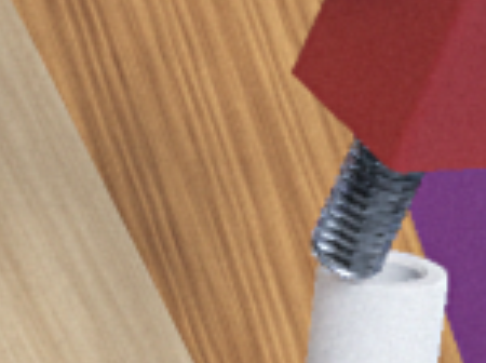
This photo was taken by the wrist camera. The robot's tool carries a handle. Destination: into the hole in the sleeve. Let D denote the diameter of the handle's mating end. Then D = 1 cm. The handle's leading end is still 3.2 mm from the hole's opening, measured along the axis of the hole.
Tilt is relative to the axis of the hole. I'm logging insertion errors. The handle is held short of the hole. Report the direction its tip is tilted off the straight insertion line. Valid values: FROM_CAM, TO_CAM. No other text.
FROM_CAM
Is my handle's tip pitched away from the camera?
Yes.
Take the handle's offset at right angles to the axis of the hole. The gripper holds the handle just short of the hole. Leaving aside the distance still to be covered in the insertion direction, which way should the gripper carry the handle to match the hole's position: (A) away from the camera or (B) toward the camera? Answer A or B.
A
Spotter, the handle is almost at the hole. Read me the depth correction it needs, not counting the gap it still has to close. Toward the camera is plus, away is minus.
-8.5 mm
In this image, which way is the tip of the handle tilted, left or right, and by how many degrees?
Left, 15 degrees
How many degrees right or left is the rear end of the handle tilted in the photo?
15° right.
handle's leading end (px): (344, 257)
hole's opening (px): (383, 266)
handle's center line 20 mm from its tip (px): (403, 123)
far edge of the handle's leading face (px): (349, 238)
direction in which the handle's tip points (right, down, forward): [-0.36, 0.85, 0.38]
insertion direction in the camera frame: [-0.11, 0.98, 0.14]
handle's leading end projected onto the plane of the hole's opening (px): (341, 281)
